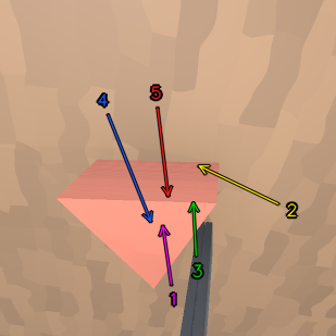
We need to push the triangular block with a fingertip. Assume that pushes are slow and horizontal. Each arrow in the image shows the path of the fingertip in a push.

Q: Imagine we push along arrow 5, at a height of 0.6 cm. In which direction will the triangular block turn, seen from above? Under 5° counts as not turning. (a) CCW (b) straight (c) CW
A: c
